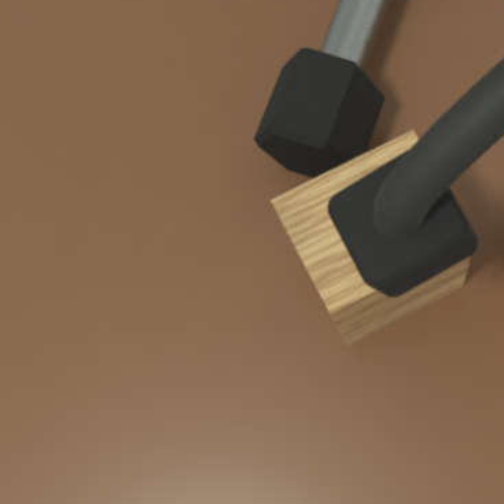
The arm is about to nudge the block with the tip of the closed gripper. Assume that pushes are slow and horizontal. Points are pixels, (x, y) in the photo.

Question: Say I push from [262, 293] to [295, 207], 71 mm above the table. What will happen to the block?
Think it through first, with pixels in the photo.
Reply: In the photo, it goes mostly up.
The center of mass is at [377, 247]. Projected to the push's height, it's at [373, 223].
The push's line passes left of the center of mass.
Pushing up, left of the center of mass, turns it clockwise.
Answer: It slides, and turns clockwise by about 20° (seen from above).
